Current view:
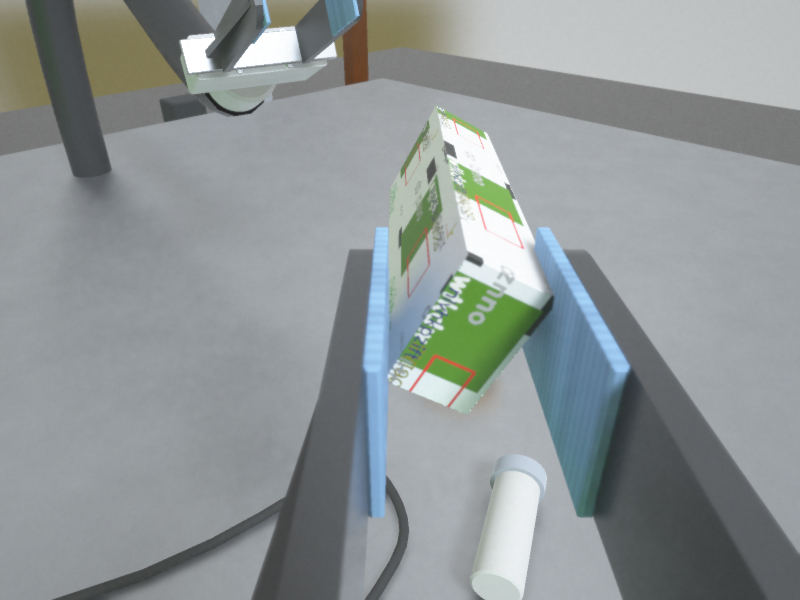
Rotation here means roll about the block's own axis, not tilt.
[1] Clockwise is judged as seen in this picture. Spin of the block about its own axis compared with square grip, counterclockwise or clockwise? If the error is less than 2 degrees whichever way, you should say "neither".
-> clockwise

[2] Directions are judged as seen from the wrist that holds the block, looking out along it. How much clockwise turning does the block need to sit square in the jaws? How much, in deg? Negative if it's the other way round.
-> -28

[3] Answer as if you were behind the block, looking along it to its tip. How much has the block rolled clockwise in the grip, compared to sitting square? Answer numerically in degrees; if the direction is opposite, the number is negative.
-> 28
